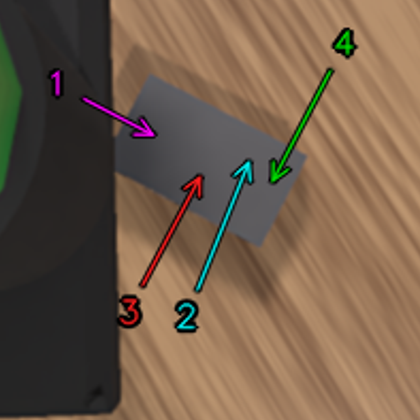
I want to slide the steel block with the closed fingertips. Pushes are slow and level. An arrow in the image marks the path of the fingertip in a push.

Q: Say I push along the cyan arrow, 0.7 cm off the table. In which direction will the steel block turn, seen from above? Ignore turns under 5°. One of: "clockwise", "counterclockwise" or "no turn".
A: counterclockwise
